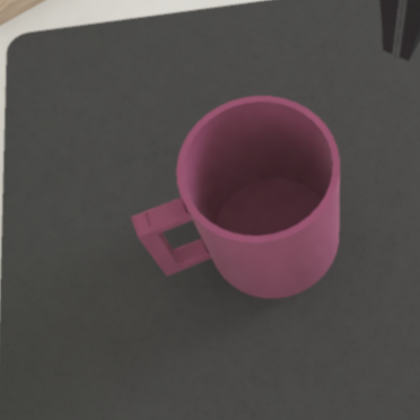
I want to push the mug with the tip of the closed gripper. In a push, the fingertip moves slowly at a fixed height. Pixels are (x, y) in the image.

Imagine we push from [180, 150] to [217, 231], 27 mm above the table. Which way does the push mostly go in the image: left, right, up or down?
down

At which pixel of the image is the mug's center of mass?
[258, 213]

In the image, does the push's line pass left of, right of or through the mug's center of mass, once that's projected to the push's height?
Left of it

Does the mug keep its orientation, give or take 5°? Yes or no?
No
